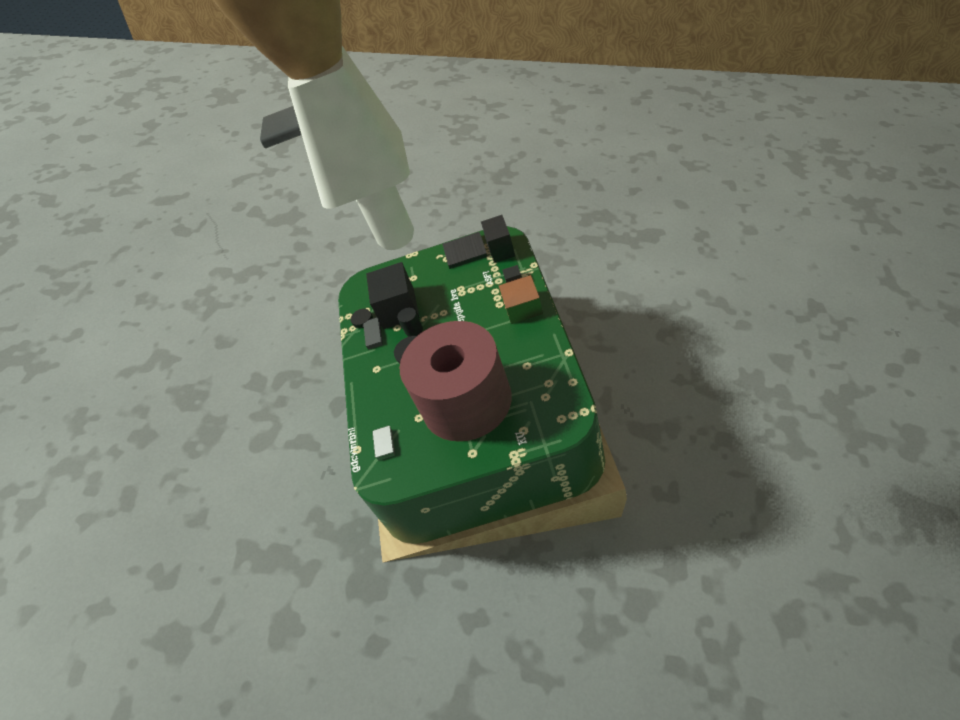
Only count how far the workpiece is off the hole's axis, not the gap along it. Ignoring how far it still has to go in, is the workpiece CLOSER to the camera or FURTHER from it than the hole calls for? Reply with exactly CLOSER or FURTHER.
FURTHER
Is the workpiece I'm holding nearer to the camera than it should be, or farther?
It's farther than it should be.
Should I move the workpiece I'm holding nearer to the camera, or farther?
I should move it nearer.
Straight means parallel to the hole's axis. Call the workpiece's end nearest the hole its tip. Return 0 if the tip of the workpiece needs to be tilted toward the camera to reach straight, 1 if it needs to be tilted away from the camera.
1
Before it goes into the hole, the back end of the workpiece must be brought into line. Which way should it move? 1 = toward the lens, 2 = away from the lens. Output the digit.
1
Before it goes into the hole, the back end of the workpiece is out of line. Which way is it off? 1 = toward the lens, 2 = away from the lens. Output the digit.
2
